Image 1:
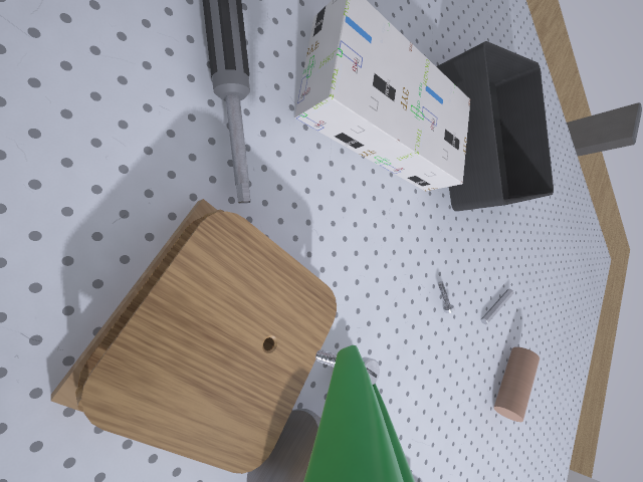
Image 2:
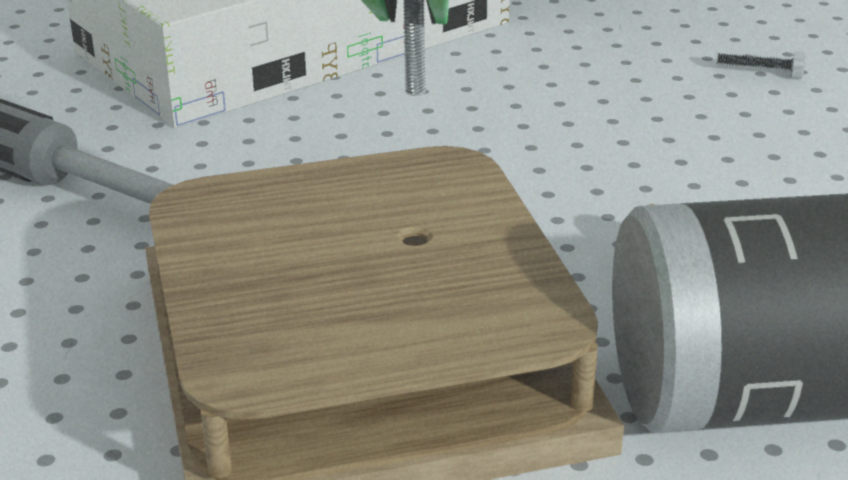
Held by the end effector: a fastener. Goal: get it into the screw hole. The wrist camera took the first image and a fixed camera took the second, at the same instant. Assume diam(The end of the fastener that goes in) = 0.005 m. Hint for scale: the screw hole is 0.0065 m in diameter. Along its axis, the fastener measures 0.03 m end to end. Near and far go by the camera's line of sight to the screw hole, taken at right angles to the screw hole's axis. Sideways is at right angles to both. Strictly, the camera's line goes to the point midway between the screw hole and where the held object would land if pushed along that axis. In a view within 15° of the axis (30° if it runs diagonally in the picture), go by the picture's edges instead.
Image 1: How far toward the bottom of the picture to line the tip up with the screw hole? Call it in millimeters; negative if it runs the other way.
2.7

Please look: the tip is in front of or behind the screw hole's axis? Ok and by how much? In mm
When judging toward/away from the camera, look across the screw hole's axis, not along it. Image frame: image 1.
1.8 mm behind

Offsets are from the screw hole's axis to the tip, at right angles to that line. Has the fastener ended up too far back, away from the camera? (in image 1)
Yes
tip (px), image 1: (319, 355)
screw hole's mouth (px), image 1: (269, 344)
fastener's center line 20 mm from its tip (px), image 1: (352, 366)
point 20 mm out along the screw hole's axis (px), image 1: (291, 352)
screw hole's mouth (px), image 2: (414, 236)
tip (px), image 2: (415, 91)
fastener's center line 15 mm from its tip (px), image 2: (414, 32)
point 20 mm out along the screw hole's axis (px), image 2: (414, 165)
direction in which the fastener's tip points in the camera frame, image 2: [0.01, 0.85, 0.53]
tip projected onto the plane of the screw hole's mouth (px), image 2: (416, 229)
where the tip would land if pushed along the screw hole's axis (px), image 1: (274, 340)

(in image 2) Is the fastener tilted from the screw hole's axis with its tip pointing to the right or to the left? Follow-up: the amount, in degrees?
0°
